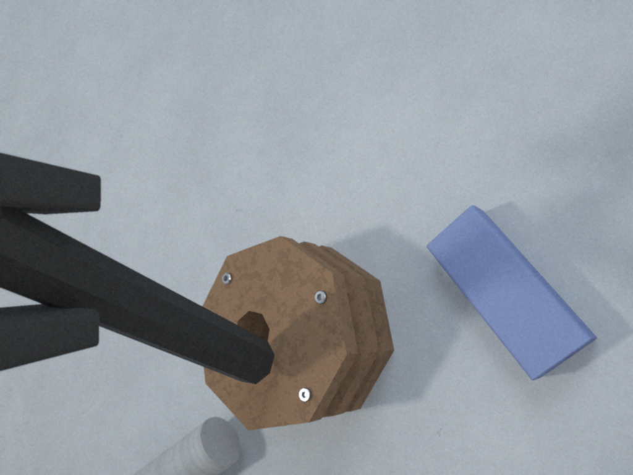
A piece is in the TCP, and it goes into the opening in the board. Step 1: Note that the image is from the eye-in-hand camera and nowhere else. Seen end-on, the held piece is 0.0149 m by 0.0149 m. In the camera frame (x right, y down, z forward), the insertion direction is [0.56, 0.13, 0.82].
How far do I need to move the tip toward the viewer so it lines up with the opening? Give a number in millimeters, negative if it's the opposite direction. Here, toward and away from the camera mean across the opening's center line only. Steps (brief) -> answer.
Tip at (254, 361), opening at (251, 333)
Gap along the axis ≈ 8.9 mm
Pushed straight in, it lands at (271, 359)
Its miss has a component of 18.7 px toward the viewer
Scale that way ≈ 2.11 px/mm
Offset = 18.7 / 2.11 = 8.9 mm
So: -8.9
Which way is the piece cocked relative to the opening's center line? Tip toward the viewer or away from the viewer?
away
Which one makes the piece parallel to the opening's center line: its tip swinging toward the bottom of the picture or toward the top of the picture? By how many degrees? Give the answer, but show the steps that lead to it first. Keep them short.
Tip at (254, 361)
50 mm back along its center line: (150, 313)
If it were straight, that would be at (129, 371)
The difference has a component of 57.3 px toward the top of the picture
At about 3.83 px/mm, that's 57.3 / 3.83 = 15.0 mm
Its back end leans asin(15.0 / 50) = 17° that way, so its tip points toward the bottom of the picture
So: up, 17°
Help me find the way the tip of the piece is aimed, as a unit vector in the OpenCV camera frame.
[0.46, 0.43, 0.77]
